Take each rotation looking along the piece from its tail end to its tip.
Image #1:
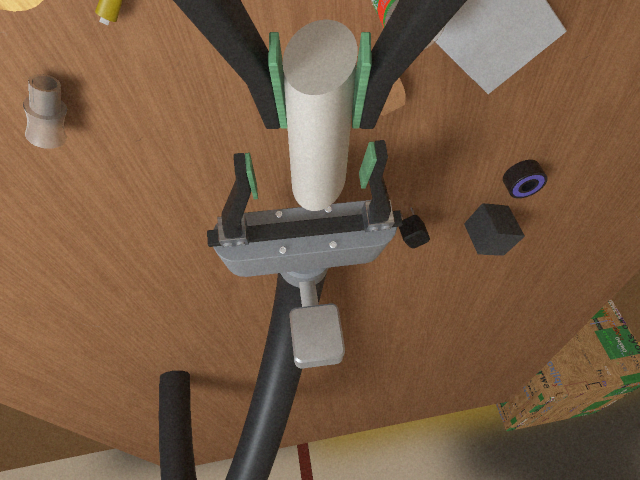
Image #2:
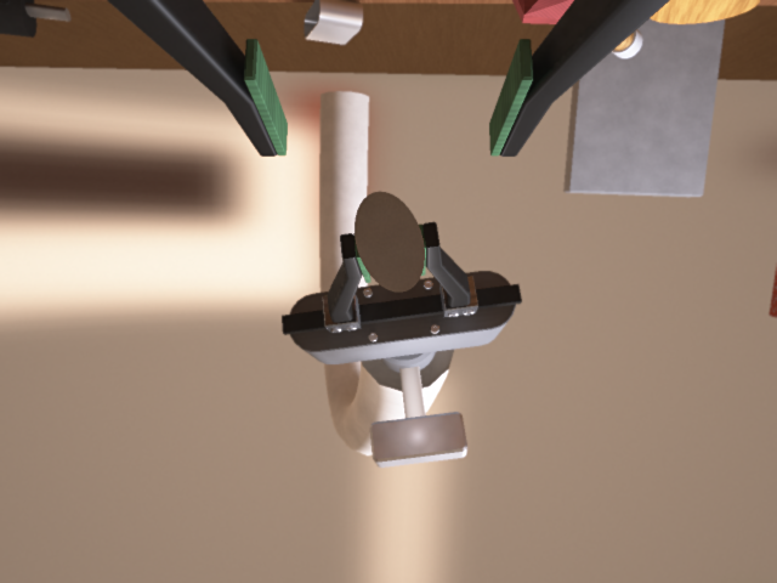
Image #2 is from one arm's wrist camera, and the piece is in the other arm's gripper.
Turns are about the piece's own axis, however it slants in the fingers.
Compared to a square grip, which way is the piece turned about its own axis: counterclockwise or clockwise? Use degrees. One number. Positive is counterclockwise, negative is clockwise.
-11
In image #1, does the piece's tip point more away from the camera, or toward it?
Away
